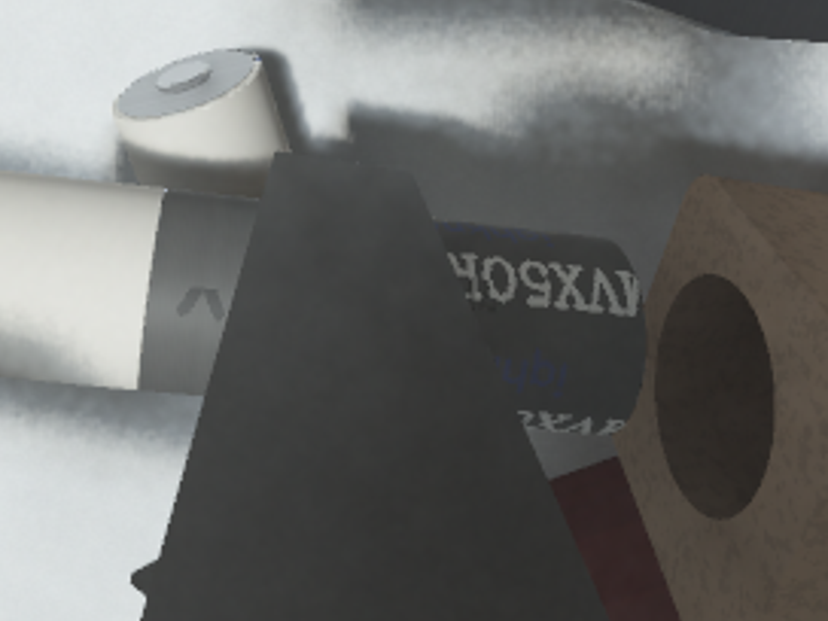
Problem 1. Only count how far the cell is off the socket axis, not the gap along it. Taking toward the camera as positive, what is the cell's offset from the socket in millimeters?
-5 mm

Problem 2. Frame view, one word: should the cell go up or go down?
down

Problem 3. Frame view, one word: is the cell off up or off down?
up

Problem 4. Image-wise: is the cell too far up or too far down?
Too far up

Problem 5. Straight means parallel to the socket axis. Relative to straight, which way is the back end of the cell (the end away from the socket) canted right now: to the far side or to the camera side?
Camera side

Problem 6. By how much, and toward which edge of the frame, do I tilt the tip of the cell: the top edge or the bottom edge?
3° toward the bottom edge
